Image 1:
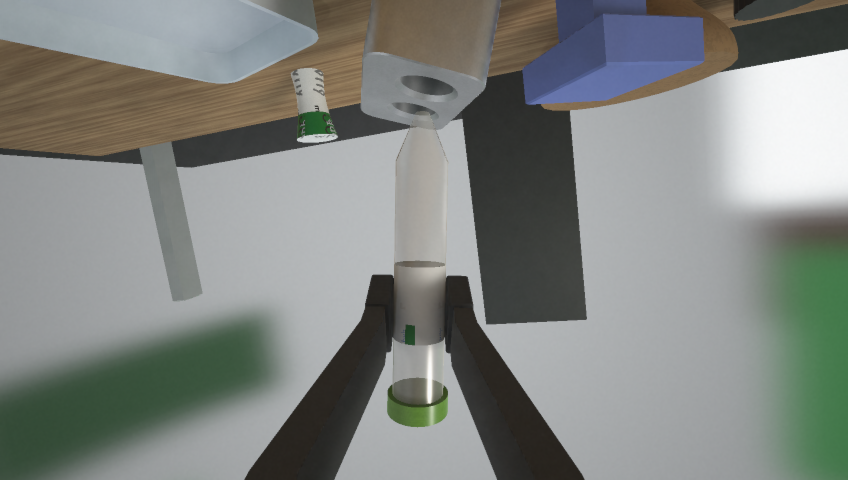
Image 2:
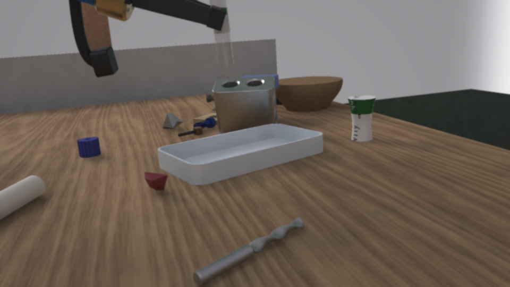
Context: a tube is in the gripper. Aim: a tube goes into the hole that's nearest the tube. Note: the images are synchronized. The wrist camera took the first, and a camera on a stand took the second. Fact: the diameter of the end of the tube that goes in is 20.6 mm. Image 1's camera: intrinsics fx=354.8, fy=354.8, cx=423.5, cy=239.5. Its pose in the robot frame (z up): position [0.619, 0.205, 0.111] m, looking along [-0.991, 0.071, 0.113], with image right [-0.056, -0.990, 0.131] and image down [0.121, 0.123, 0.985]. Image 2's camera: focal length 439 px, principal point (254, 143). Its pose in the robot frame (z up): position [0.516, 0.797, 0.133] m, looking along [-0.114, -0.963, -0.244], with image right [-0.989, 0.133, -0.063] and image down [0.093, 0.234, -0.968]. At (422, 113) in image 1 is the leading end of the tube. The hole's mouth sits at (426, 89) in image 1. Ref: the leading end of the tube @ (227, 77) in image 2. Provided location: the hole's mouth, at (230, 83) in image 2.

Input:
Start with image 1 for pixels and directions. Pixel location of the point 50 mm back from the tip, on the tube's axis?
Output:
(420, 242)
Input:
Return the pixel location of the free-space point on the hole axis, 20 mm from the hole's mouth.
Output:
(417, 140)
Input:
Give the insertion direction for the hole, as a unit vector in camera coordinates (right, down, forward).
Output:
[0.18, -0.98, -0.06]
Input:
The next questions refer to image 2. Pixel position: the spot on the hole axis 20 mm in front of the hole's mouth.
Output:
(228, 69)
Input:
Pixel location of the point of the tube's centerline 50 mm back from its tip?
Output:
(223, 39)
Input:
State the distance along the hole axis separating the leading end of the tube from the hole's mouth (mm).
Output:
10 mm
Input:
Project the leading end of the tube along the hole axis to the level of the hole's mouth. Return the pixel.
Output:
(228, 83)
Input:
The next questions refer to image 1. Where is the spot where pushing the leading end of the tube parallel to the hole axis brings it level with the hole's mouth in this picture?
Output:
(427, 88)
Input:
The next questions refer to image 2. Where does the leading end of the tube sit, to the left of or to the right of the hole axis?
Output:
Left
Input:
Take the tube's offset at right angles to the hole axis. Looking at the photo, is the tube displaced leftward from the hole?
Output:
Yes
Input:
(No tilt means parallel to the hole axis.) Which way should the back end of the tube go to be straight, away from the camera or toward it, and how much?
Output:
Toward the camera, 9.1 degrees.
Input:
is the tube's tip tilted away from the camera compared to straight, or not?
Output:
no
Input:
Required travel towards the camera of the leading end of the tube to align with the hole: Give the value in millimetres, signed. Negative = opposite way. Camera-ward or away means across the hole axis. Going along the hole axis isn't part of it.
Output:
0
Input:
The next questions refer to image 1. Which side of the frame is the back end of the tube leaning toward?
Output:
Right
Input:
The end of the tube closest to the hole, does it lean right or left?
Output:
It leans left.
